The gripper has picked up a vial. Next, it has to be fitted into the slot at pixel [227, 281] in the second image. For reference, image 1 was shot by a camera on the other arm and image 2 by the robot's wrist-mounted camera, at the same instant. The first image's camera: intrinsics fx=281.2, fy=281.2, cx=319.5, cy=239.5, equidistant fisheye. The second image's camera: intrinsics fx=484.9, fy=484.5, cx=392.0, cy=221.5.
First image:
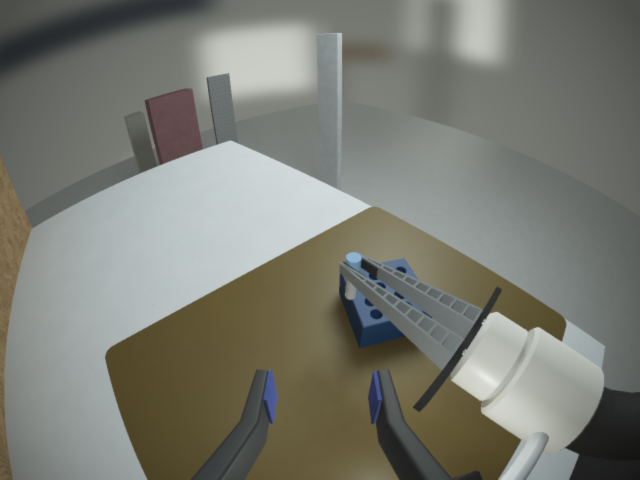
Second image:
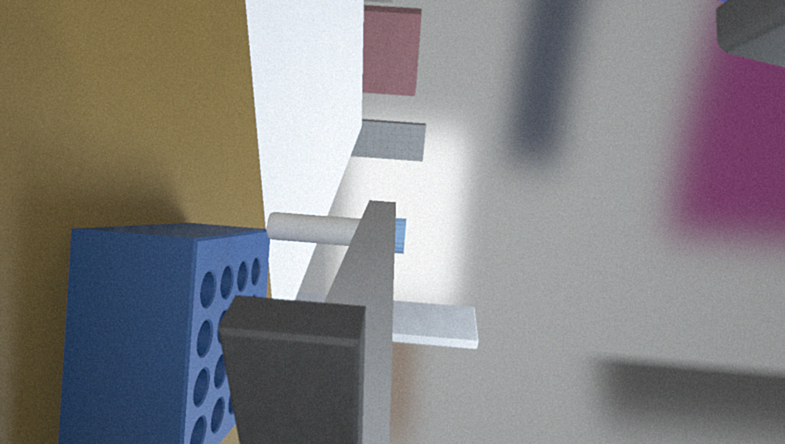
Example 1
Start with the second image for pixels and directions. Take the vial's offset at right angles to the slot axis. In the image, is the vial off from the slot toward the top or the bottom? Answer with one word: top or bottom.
top
